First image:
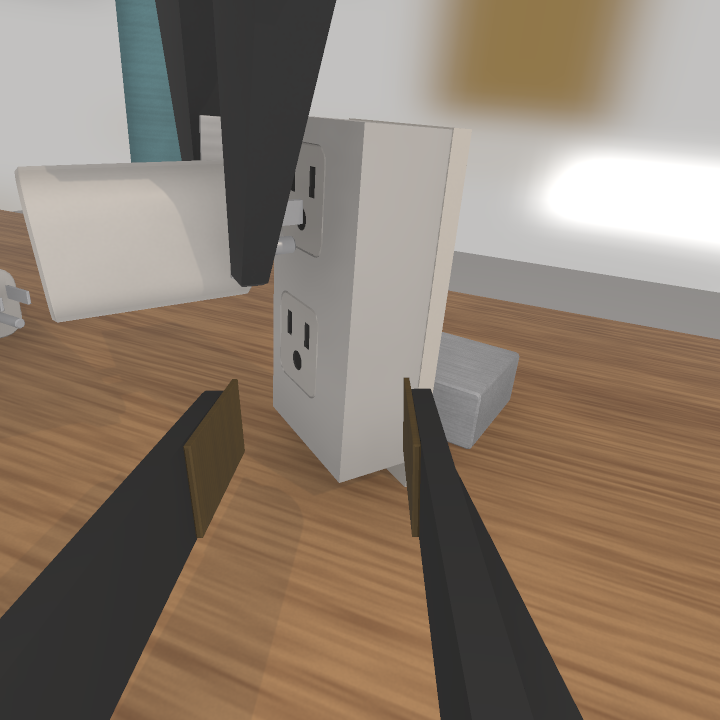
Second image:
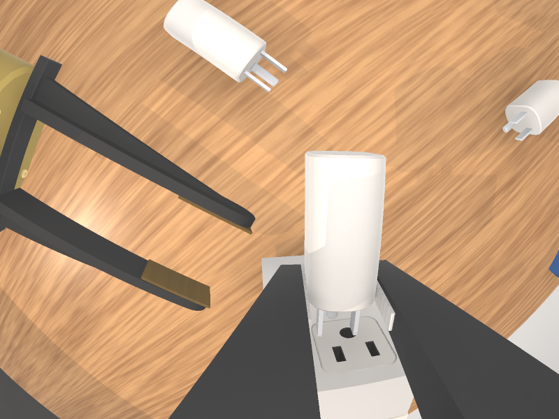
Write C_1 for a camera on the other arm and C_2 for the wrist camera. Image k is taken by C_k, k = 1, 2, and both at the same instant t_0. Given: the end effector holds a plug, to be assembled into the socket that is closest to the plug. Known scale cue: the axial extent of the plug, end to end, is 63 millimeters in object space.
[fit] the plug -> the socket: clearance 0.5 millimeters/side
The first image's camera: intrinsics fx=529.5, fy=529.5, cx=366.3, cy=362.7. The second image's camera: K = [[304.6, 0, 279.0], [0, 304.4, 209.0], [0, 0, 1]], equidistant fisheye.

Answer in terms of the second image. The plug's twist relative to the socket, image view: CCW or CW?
CW

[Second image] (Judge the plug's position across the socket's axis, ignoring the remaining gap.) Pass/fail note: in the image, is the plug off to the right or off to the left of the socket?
Off to the left

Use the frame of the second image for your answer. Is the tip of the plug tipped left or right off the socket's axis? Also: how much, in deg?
0 degrees

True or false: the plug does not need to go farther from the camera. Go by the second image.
True

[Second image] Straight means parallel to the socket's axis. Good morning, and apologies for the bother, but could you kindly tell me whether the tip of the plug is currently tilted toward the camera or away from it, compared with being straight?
Toward

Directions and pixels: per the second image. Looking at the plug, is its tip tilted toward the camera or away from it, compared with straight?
toward

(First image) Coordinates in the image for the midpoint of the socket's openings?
(301,198)

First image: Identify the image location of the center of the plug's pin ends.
(293,223)

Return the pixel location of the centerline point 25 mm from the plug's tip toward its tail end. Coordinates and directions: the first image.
(202,232)

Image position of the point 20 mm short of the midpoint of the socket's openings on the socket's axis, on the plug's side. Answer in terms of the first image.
(233,198)

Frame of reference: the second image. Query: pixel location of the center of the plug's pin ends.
(334,324)

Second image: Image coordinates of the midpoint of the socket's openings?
(352,342)

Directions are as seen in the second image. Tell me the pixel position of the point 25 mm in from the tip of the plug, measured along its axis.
(338,264)

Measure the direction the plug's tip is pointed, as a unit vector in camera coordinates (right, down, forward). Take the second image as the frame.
[0.01, 0.97, 0.22]

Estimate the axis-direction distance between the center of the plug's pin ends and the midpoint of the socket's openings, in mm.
5

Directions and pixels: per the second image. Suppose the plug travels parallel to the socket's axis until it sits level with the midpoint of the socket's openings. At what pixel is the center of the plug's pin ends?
(333,334)

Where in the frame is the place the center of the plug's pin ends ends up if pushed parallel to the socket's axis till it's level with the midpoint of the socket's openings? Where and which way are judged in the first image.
(310,223)

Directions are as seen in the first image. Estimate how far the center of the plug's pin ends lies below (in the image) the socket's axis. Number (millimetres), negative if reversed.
7

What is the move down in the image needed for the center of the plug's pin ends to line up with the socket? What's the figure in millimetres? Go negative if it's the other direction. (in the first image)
-7
